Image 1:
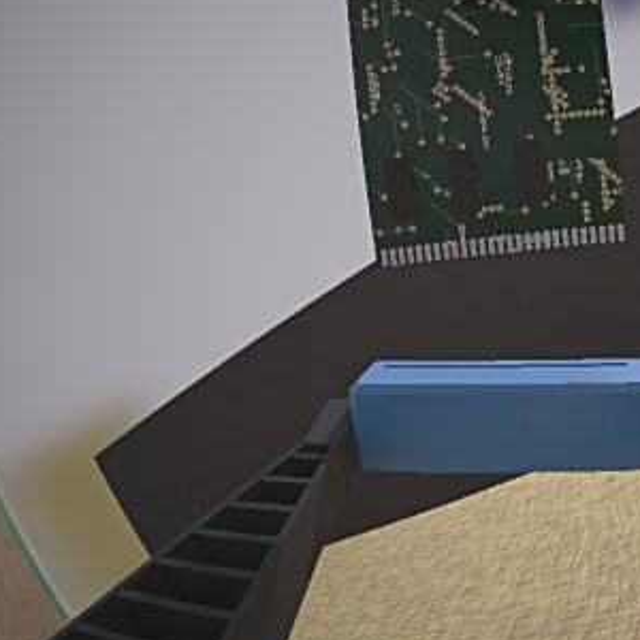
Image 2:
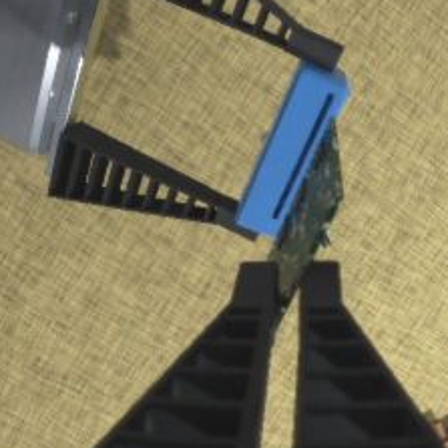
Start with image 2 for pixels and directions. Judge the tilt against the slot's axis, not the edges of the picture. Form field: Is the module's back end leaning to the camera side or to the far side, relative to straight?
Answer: The back end leans 5.3° to the camera side.
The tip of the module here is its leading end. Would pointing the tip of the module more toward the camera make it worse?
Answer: No
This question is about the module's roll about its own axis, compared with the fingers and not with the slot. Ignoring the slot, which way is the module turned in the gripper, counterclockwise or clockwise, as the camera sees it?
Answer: It's turned clockwise in the gripper.
